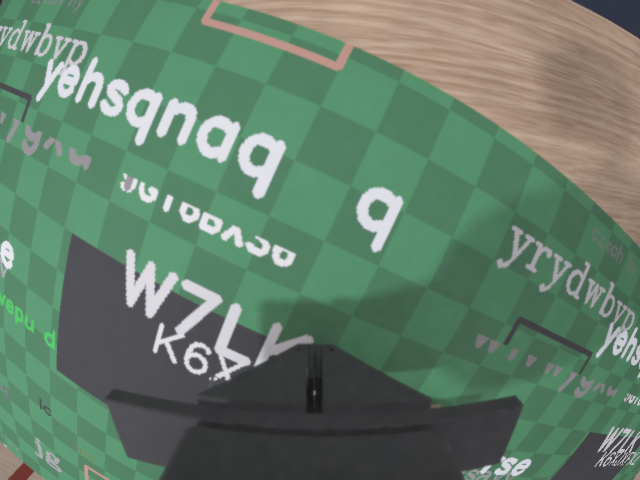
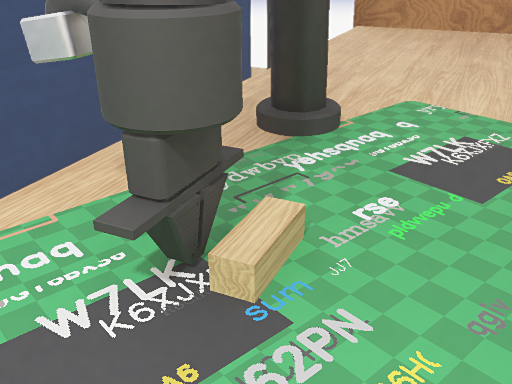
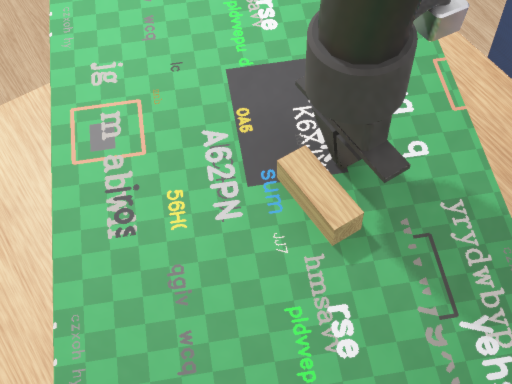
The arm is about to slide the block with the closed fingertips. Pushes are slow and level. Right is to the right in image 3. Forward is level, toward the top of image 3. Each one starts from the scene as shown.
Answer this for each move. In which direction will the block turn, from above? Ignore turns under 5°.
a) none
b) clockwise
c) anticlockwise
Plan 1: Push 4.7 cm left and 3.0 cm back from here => c
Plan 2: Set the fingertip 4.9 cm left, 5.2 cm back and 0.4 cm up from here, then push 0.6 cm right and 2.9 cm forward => b
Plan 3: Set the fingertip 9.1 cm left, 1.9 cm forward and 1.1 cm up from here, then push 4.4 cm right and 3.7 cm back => a
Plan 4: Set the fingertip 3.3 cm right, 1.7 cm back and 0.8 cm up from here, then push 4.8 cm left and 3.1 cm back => b
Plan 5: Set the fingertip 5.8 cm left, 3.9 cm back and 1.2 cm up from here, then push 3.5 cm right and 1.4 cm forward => b
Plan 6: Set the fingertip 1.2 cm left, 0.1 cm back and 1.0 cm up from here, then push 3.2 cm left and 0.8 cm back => c
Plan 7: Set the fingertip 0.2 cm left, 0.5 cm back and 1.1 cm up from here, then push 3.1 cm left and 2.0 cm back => c
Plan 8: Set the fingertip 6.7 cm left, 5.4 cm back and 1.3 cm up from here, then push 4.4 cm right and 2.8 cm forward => b
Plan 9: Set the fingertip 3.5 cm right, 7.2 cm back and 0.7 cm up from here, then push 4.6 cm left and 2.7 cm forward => b
